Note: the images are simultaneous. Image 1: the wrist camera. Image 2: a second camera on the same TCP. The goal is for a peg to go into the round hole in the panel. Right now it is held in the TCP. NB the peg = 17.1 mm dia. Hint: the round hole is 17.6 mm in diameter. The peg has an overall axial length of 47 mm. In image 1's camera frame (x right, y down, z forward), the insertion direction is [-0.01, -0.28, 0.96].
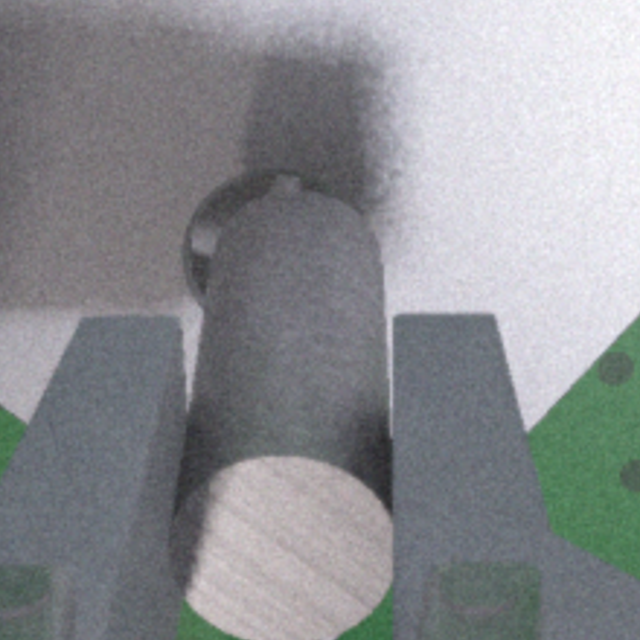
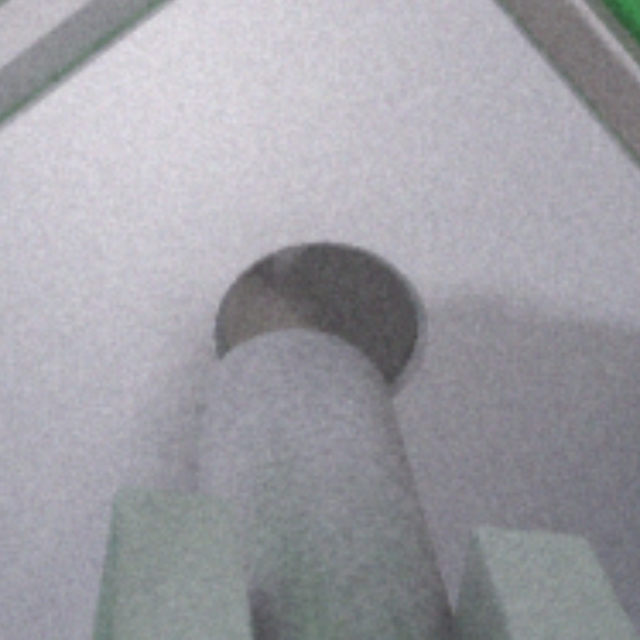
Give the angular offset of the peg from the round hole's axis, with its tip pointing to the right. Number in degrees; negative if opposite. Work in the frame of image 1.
0
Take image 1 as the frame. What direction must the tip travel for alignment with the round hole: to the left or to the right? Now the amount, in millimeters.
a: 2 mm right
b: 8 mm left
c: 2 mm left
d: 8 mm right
c
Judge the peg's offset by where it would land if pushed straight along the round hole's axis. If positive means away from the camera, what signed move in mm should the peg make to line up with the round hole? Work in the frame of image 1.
+2 mm
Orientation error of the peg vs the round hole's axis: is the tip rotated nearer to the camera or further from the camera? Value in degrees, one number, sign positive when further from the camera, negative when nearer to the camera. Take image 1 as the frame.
-8
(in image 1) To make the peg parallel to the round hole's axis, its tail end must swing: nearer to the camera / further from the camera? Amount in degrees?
Nearer, 8 deg
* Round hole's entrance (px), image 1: [273, 256]
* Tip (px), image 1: [297, 268]
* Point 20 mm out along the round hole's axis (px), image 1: [268, 323]
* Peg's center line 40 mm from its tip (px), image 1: [285, 500]
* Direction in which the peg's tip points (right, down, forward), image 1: [0.00, -0.41, 0.91]
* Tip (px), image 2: [293, 420]
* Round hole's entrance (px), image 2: [321, 334]
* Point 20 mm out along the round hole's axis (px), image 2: [337, 476]
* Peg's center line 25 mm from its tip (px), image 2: [325, 588]
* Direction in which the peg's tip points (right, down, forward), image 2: [0.00, -0.22, 0.98]
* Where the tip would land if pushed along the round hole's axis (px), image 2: [287, 349]
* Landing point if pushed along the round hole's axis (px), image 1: [298, 237]
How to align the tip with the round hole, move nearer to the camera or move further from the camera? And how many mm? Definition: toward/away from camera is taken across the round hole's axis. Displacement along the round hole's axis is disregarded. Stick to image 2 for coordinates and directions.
Nearer, 1 mm
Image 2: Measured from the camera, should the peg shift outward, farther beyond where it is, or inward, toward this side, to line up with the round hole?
Inward
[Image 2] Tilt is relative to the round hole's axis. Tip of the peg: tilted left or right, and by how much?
Left by 3°
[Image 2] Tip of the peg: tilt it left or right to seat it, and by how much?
Right by 3°
